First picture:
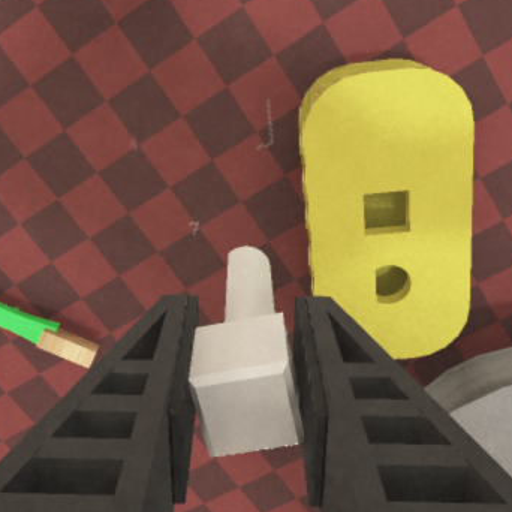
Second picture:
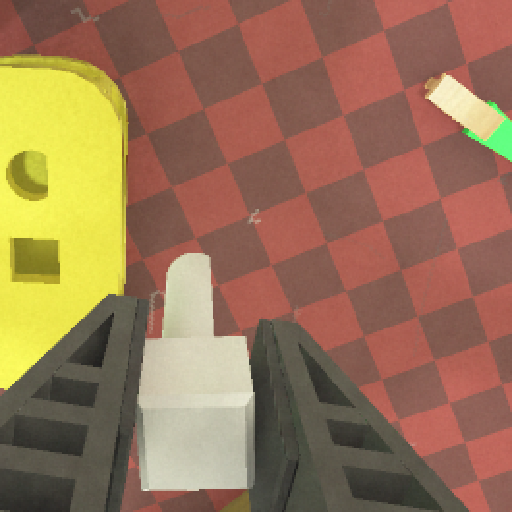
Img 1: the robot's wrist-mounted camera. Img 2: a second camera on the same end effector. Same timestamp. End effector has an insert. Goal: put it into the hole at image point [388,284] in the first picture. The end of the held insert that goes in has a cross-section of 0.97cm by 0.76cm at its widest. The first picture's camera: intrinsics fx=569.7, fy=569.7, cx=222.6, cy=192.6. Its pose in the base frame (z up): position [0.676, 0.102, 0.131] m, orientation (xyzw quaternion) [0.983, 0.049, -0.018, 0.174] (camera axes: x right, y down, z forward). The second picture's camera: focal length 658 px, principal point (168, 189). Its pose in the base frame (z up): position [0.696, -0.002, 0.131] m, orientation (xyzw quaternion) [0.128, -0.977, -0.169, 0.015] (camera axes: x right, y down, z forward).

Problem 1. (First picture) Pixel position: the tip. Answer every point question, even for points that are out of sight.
(246, 266)
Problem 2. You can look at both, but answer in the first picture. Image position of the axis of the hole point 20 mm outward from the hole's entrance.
(411, 335)
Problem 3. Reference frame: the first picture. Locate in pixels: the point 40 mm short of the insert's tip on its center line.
(247, 399)
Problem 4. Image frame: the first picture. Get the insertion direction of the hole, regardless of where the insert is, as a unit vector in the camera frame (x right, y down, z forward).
[0.05, -0.34, 0.94]
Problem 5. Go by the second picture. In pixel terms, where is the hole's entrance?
(32, 175)
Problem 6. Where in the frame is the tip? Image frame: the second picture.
(194, 276)
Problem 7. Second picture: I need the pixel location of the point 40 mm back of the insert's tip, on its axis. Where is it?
(195, 429)
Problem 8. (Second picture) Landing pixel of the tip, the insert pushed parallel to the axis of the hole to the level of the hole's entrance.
(193, 249)
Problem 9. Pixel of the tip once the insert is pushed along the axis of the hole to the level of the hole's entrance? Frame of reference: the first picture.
(246, 243)
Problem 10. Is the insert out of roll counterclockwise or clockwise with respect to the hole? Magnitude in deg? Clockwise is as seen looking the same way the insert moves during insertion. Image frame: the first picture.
Counterclockwise, 5.7 degrees
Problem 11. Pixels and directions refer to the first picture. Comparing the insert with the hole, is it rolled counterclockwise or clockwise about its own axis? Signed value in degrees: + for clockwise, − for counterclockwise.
-5.7
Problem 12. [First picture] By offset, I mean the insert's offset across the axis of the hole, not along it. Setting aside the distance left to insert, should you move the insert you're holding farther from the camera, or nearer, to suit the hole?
Farther
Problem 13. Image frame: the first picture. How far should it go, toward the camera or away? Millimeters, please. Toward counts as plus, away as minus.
-17 mm
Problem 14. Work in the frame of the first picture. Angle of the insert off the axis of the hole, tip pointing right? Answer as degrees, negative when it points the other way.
-1.1
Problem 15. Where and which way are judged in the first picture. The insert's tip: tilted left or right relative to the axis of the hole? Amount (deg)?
Left, 1.1 degrees
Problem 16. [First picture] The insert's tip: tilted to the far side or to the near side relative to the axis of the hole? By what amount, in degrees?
0.0 degrees
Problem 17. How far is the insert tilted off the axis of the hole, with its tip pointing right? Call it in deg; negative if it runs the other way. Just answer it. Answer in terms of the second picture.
1.1
